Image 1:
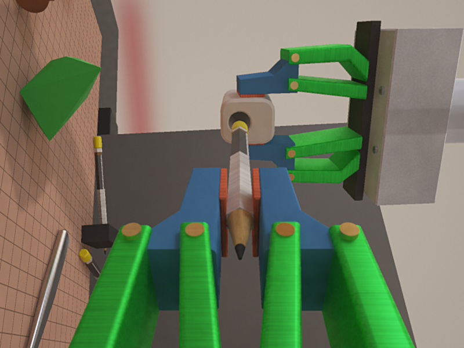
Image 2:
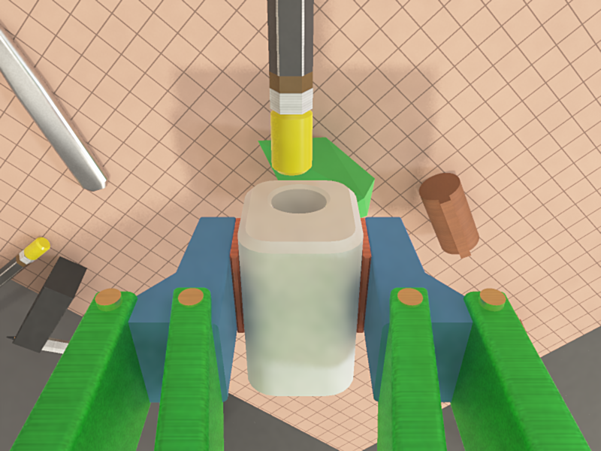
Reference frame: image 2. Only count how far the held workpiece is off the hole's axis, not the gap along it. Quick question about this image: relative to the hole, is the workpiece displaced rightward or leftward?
It's displaced leftward.
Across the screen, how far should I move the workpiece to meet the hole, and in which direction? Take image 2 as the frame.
1.5 mm to the right
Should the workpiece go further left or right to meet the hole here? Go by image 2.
right
